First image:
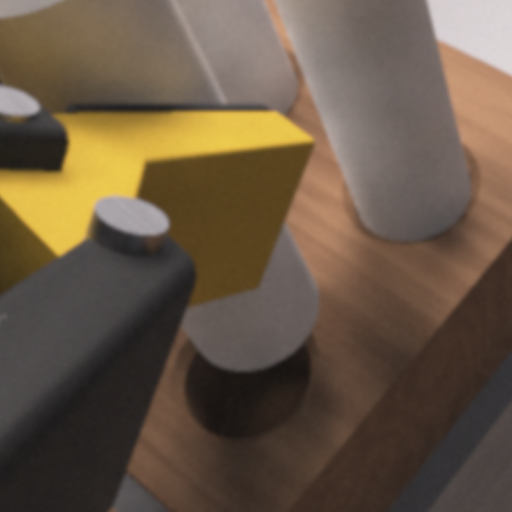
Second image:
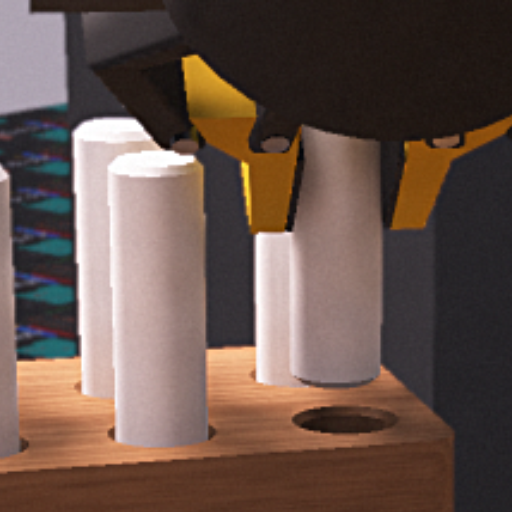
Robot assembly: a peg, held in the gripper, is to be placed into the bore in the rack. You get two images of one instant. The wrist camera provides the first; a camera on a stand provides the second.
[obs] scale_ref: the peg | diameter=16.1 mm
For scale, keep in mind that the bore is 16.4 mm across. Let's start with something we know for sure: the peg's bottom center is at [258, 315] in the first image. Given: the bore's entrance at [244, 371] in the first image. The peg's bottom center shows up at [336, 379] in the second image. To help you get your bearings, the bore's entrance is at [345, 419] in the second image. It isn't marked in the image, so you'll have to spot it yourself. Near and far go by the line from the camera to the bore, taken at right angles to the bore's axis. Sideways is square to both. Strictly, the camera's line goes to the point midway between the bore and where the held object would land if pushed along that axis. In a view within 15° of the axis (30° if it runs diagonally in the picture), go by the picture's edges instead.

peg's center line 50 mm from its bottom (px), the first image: [93, 44]
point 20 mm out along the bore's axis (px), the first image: [190, 293]
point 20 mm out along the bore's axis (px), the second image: [345, 309]
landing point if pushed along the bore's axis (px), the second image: [336, 412]
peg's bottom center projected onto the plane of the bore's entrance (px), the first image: [271, 337]
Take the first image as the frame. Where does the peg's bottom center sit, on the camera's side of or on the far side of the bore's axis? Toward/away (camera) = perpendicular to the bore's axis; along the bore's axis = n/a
far side
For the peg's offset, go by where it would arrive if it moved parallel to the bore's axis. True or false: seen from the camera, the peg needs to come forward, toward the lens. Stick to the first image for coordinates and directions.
True
